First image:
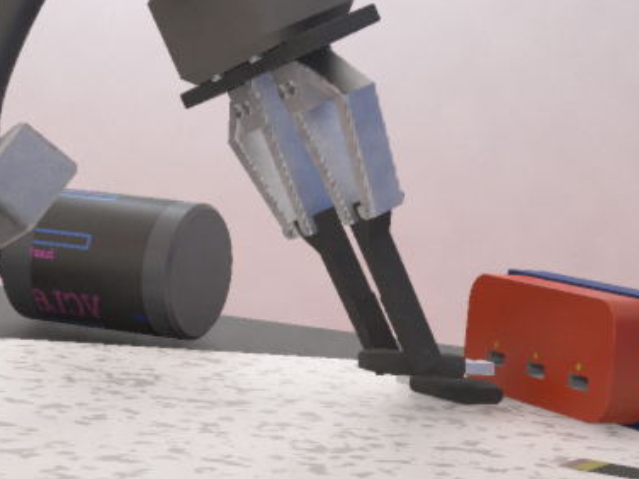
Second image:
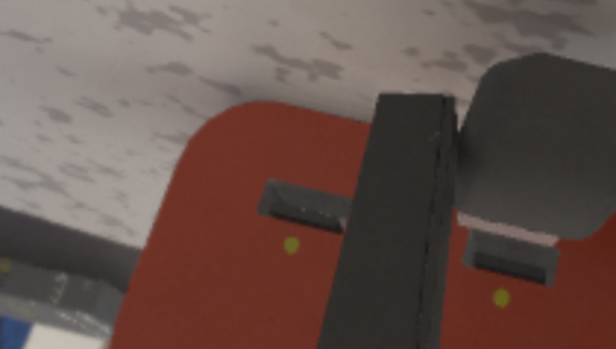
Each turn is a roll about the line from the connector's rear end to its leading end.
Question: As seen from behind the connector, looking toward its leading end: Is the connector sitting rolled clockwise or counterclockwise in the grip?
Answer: clockwise
